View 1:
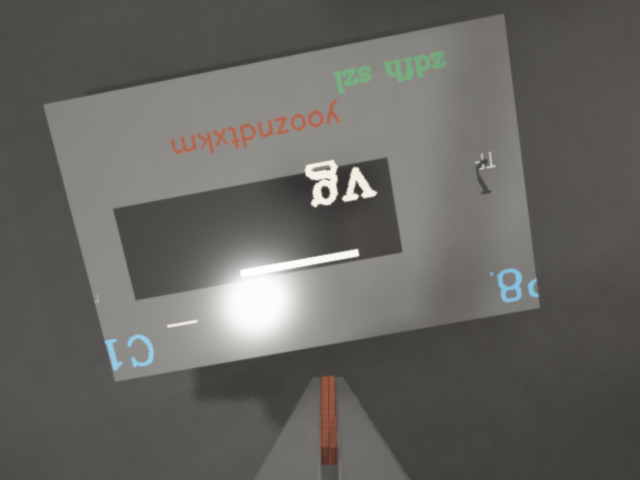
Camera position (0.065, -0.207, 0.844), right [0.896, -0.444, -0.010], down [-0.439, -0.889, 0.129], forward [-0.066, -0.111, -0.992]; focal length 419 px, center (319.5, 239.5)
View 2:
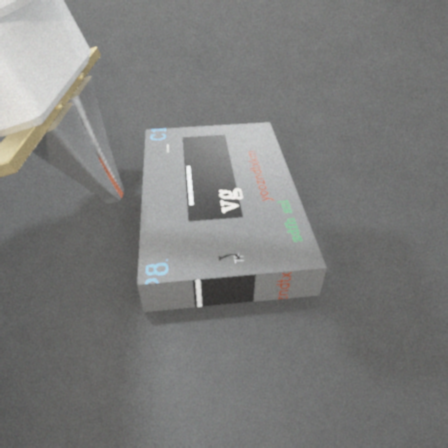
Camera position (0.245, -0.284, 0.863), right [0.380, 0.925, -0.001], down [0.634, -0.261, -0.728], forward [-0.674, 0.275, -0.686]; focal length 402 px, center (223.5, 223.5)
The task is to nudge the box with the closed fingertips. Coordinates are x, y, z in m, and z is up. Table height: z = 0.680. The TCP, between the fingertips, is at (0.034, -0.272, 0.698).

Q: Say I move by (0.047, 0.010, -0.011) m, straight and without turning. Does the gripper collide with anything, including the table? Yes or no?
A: Yes
